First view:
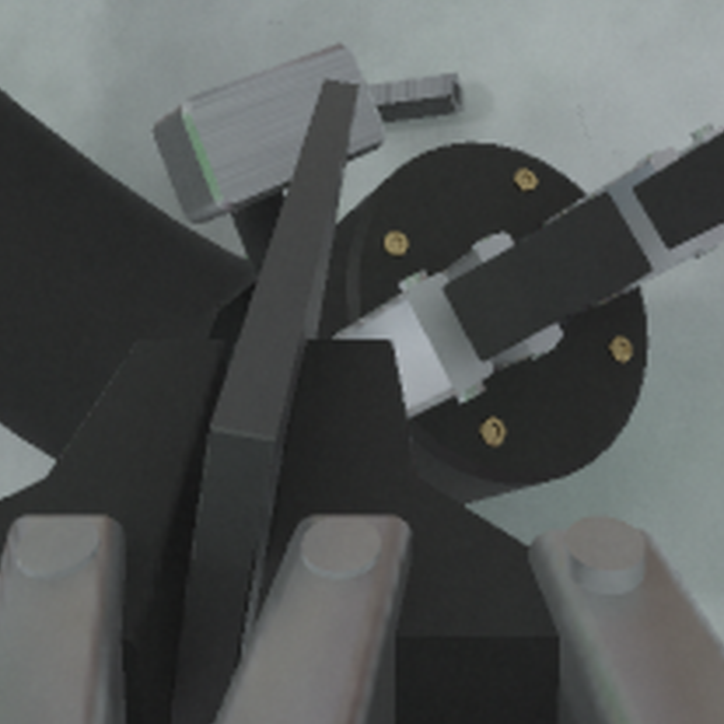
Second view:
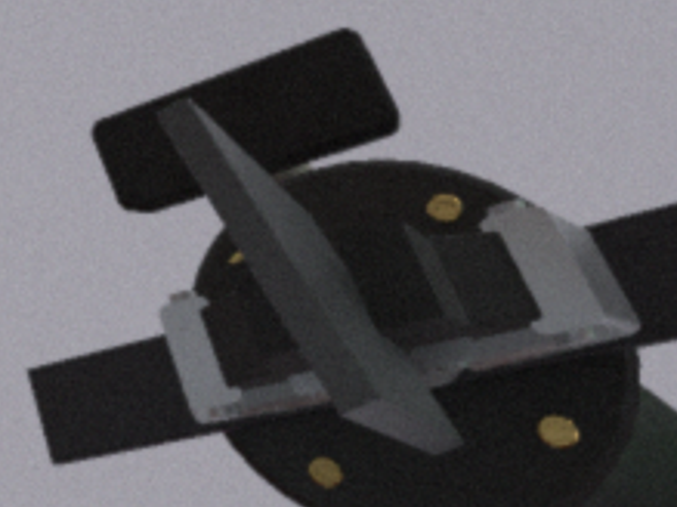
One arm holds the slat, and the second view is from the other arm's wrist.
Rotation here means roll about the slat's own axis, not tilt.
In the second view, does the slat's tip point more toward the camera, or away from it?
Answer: Toward

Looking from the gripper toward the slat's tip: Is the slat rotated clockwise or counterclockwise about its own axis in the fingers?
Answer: Clockwise

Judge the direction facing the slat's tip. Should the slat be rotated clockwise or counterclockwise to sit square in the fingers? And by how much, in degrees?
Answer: 10.2° clockwise
